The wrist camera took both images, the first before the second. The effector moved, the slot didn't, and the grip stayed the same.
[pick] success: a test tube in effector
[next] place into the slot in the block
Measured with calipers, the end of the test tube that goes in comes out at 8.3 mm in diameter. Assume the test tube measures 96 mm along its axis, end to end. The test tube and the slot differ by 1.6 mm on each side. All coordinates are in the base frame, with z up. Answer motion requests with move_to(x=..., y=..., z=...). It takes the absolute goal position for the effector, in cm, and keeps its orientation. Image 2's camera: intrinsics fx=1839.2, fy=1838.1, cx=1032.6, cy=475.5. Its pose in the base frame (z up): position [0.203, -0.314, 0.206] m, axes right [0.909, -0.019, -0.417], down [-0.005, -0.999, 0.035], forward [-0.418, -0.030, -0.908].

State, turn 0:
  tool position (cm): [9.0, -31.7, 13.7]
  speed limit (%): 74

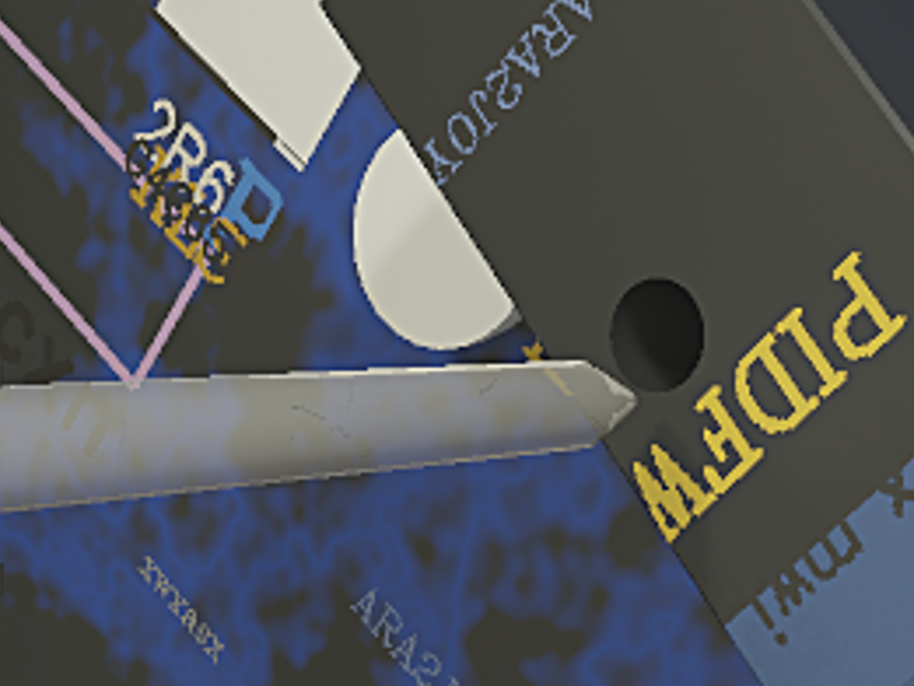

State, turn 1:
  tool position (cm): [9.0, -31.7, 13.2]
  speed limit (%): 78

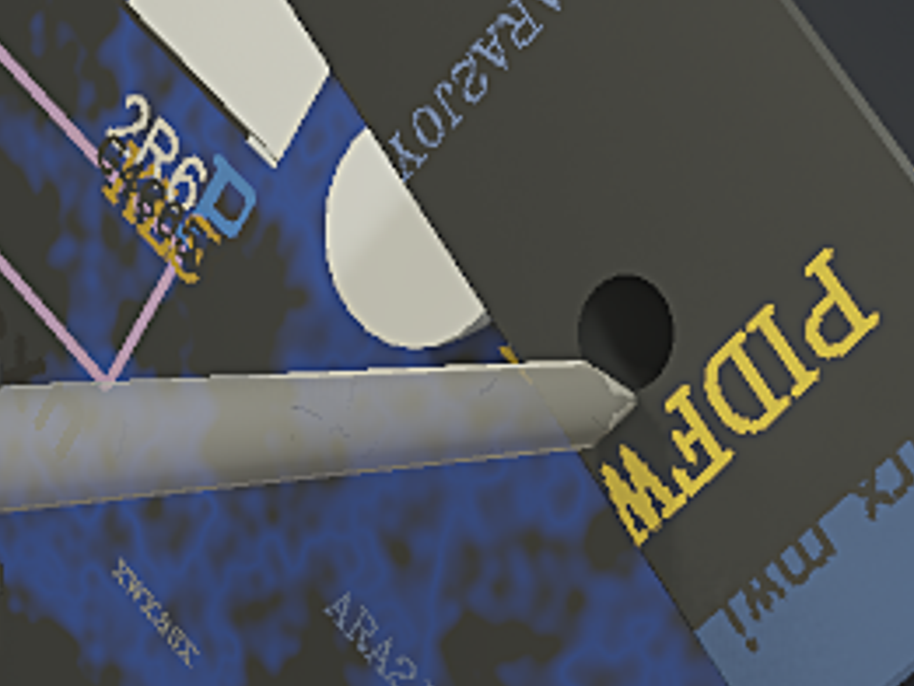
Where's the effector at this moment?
[9.0, -31.7, 13.2]
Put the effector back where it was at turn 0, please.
move_to(x=9.0, y=-31.7, z=13.7)
